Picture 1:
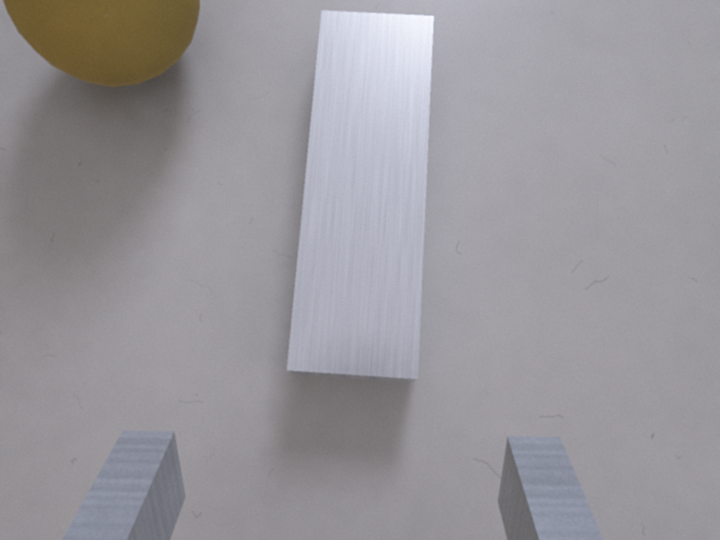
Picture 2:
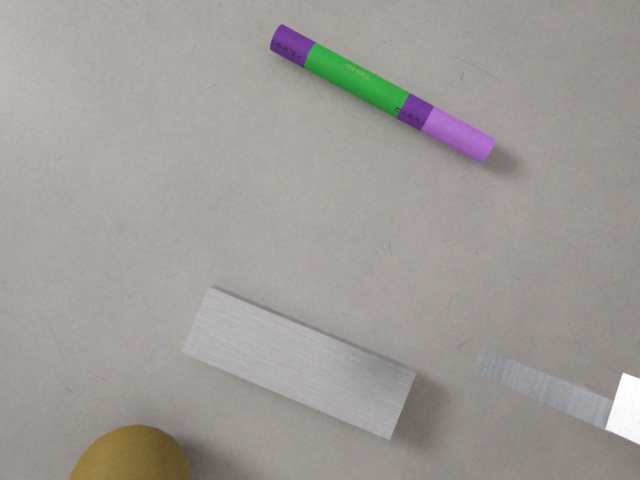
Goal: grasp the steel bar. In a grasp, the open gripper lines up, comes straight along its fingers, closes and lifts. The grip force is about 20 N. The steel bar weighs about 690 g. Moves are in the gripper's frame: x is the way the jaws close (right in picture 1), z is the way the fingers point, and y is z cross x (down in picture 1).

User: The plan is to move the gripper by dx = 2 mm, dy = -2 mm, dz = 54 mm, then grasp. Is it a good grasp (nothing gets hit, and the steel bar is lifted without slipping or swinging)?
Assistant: No
